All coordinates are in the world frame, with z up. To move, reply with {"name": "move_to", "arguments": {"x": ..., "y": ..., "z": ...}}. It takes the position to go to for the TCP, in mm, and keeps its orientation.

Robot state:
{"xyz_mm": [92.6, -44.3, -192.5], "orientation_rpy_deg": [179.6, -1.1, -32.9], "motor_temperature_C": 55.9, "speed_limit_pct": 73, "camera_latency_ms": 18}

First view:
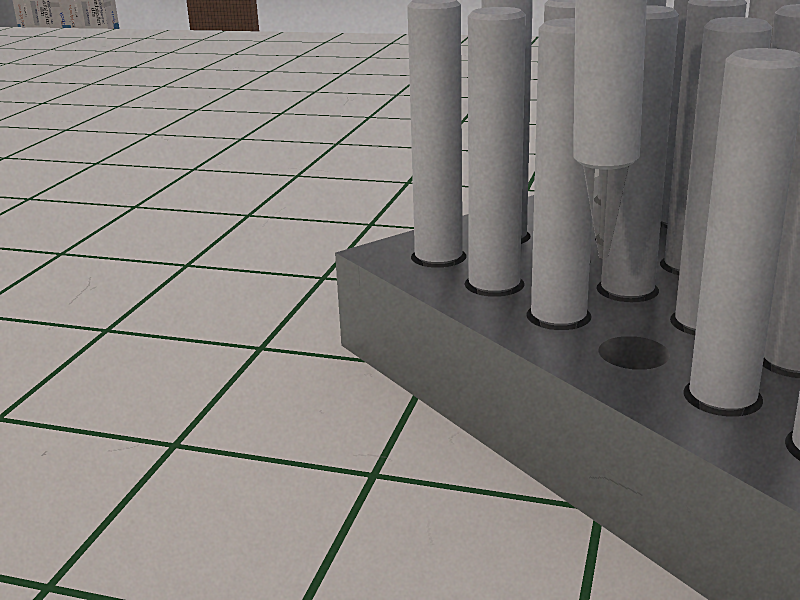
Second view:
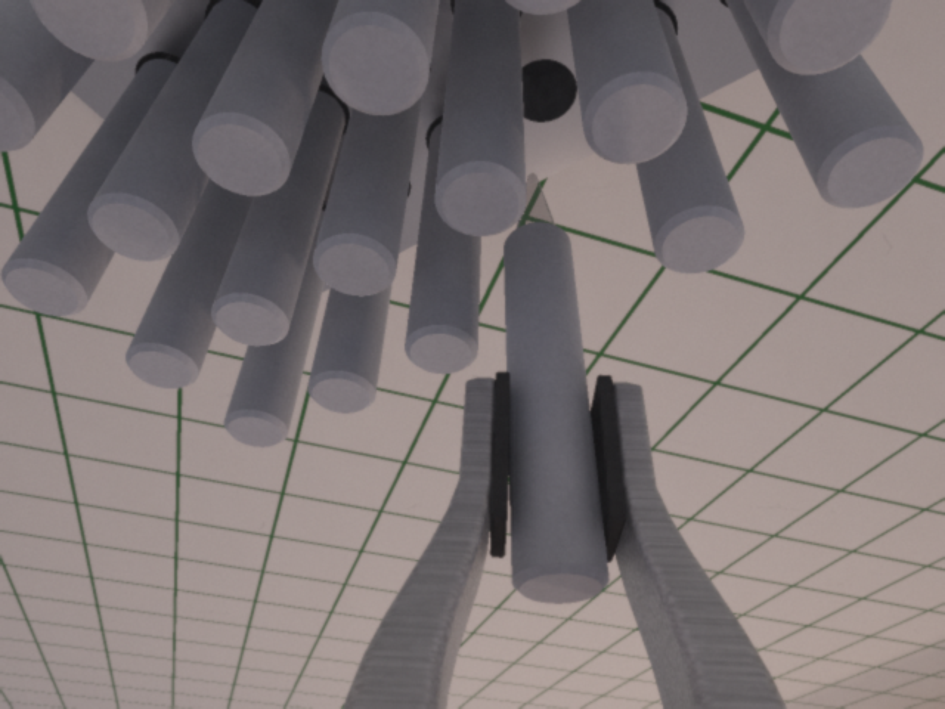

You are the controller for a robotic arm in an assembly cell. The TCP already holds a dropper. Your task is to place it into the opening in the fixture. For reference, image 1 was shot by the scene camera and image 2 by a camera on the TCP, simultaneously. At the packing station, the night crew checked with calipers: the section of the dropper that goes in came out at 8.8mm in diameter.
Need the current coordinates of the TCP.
[92.6, -44.3, -192.5]

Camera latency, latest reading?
18 ms

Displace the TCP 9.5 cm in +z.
{"name": "move_to", "arguments": {"x": 92.6, "y": -44.3, "z": -97.5}}

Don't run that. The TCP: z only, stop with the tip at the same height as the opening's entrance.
{"name": "move_to", "arguments": {"x": 92.6, "y": -44.3, "z": -212.9}}
